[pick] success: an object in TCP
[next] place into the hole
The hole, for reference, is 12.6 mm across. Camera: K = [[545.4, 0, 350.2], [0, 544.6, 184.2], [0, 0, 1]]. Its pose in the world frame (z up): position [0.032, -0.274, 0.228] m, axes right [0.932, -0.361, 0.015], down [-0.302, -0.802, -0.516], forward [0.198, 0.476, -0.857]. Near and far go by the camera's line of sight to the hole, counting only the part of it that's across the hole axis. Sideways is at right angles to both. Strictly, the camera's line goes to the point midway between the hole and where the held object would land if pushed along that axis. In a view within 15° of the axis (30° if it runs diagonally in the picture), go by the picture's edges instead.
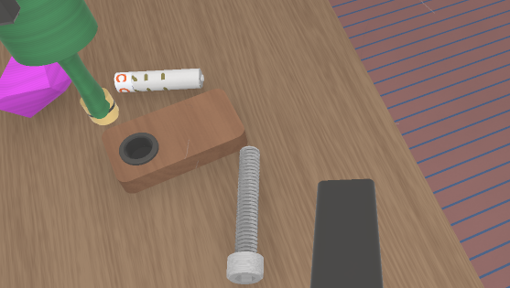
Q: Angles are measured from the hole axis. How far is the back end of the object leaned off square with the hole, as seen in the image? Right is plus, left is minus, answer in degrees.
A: -2.5°

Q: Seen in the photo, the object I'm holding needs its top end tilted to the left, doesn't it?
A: No

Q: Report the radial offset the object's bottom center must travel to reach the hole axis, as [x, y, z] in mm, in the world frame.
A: [4.9, 1.4, 0.0]

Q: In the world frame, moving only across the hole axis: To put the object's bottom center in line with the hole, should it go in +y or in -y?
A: +y

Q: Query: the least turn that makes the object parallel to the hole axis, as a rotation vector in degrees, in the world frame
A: [11, 5, 0]

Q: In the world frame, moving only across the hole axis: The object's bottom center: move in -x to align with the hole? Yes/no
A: No

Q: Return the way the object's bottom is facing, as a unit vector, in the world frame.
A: [0.09, -0.19, -0.98]

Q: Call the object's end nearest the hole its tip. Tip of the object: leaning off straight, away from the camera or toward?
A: Toward

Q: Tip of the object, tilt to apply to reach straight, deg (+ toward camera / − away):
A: -11.7°

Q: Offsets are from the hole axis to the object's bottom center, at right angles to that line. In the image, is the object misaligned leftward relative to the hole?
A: Yes
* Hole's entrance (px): (138, 147)
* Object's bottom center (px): (107, 117)
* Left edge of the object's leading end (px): (96, 122)
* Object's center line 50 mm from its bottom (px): (41, 17)
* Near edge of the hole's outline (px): (143, 156)
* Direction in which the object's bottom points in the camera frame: [0.14, 0.63, 0.77]
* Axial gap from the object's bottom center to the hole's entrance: 27.0 mm
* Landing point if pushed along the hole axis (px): (128, 152)
